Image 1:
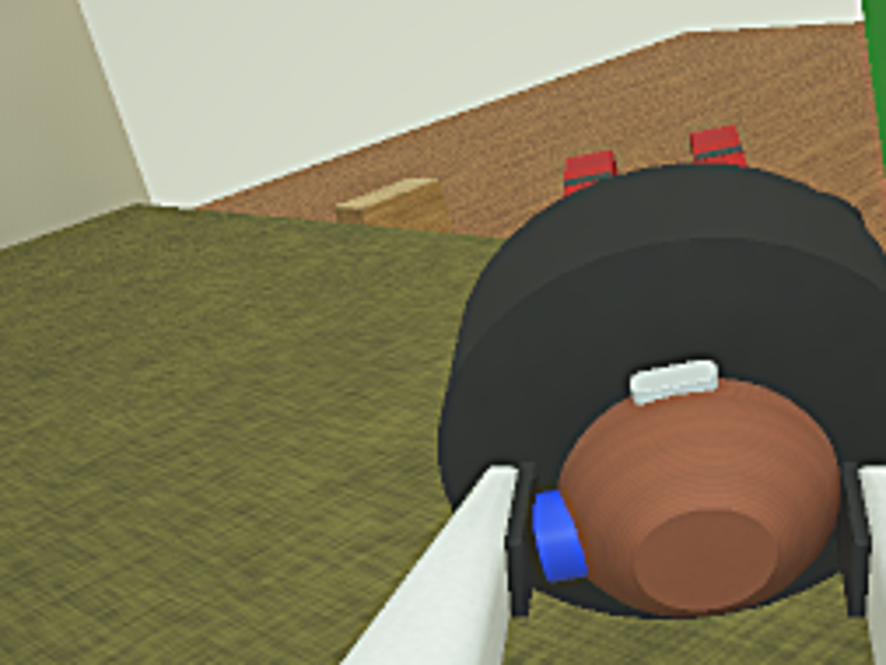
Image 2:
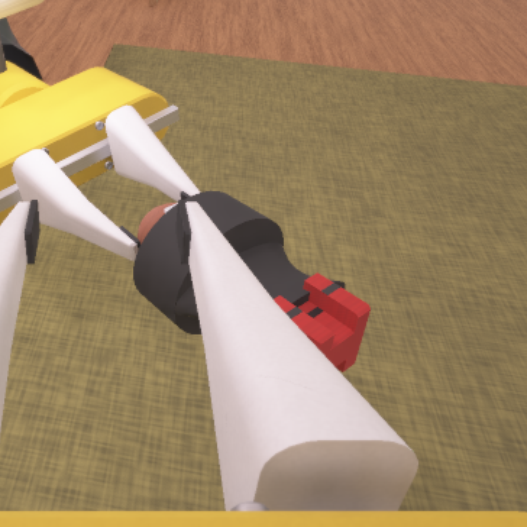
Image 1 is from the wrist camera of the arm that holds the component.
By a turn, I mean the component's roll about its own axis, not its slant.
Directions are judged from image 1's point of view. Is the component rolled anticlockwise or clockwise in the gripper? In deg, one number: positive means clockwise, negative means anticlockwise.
-11

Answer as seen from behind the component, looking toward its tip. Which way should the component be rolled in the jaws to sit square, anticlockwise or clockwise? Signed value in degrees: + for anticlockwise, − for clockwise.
-11

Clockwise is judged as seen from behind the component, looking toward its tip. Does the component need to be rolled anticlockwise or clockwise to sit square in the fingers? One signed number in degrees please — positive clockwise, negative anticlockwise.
11
